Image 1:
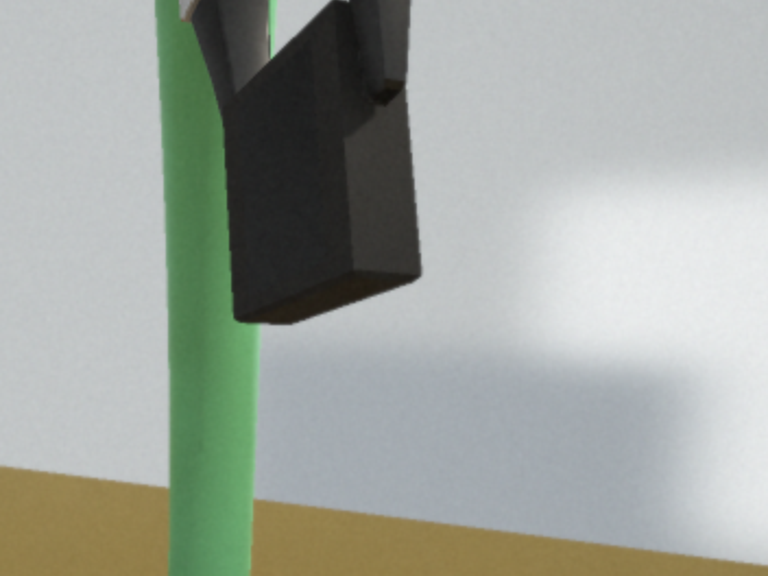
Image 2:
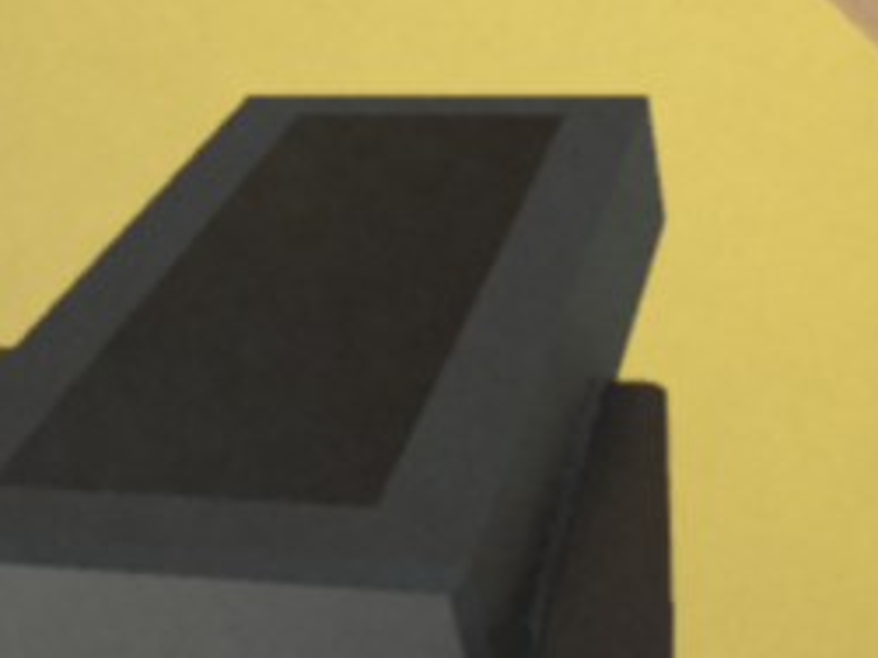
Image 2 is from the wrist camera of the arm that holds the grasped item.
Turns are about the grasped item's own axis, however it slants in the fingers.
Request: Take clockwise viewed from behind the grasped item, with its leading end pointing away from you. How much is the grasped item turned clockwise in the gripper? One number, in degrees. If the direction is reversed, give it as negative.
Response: -5

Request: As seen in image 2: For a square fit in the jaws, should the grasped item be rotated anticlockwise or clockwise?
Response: clockwise

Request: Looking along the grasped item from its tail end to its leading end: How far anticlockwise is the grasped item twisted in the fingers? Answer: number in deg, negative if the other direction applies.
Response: 5
